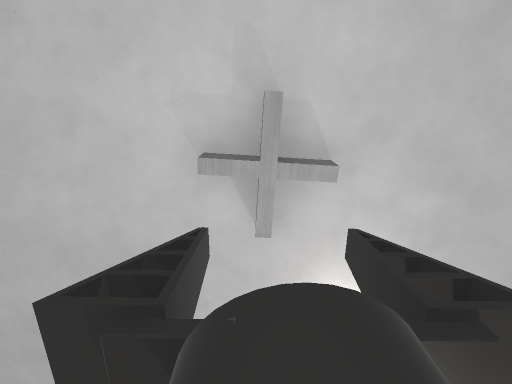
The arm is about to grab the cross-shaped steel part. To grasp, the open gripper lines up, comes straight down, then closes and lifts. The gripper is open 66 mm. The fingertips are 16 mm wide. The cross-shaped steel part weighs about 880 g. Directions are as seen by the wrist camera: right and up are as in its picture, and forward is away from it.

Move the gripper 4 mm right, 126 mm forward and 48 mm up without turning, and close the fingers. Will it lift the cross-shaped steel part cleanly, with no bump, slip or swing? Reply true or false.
false

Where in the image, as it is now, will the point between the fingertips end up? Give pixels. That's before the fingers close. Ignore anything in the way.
(270, 167)

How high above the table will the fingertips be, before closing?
18 mm

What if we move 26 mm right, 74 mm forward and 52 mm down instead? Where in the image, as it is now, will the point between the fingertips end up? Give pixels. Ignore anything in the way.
(304, 292)

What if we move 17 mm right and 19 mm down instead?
(313, 281)

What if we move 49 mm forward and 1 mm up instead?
(271, 227)

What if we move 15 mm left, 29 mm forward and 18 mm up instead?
(247, 203)
